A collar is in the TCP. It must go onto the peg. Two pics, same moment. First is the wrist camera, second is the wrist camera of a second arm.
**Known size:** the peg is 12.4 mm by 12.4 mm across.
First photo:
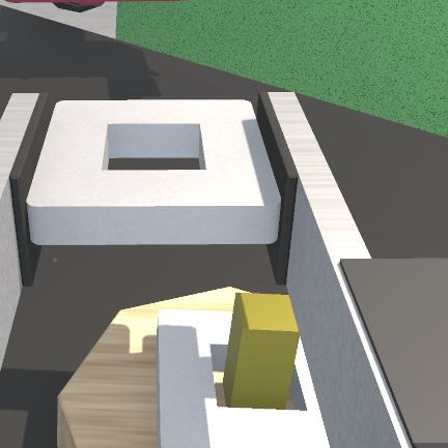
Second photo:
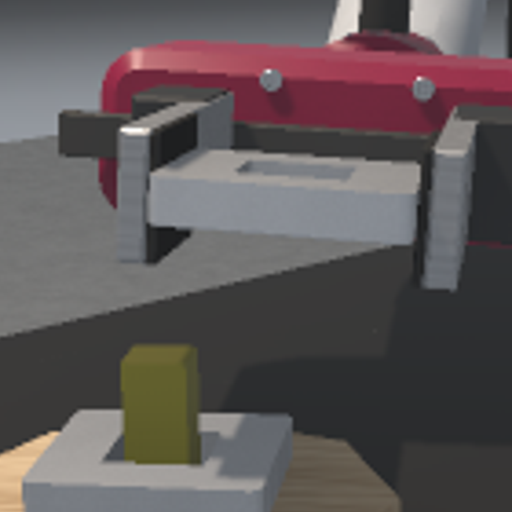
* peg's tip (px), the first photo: (267, 311)
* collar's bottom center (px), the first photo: (153, 181)
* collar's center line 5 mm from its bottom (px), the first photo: (153, 160)
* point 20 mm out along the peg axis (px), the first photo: (280, 234)
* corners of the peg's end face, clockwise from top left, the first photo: (235, 292), (289, 295), (300, 331), (242, 328)
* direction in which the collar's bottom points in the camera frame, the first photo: [0.00, 0.89, 0.46]
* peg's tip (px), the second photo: (159, 354)
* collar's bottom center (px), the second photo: (293, 216)
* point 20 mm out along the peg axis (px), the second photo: (155, 251)
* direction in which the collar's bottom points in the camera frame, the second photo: [-0.05, 0.97, 0.23]
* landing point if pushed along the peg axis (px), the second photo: (295, 365)
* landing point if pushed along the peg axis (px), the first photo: (145, 289)

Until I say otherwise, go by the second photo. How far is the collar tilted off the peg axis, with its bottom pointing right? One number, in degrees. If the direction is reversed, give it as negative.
-4.5

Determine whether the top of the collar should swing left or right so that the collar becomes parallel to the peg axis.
left

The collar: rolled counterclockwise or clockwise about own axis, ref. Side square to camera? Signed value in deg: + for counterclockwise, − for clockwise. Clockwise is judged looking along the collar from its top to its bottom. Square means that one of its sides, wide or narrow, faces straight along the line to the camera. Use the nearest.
-6.9

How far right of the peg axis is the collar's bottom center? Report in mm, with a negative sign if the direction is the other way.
+25

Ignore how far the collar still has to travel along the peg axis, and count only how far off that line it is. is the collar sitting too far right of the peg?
yes

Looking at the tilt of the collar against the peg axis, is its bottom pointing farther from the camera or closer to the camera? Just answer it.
closer

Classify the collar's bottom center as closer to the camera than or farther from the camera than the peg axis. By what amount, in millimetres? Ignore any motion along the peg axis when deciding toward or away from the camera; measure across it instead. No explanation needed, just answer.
10 mm closer
